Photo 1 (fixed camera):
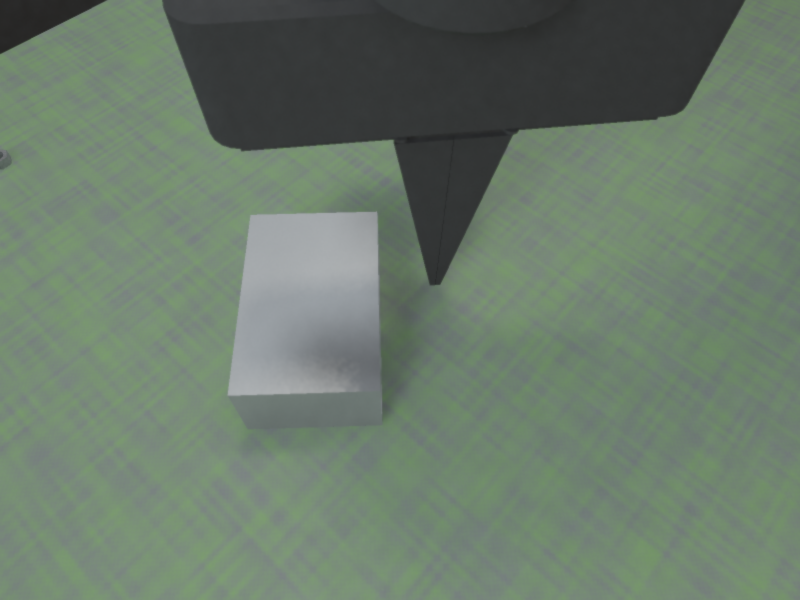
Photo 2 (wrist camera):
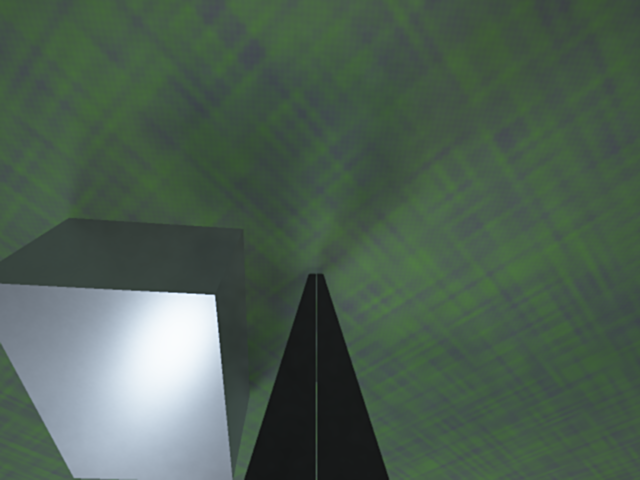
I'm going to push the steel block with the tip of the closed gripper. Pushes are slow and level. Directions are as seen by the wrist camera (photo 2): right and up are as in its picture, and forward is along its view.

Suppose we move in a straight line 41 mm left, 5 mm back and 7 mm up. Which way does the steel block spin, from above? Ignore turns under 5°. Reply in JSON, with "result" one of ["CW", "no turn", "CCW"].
{"result": "CCW"}
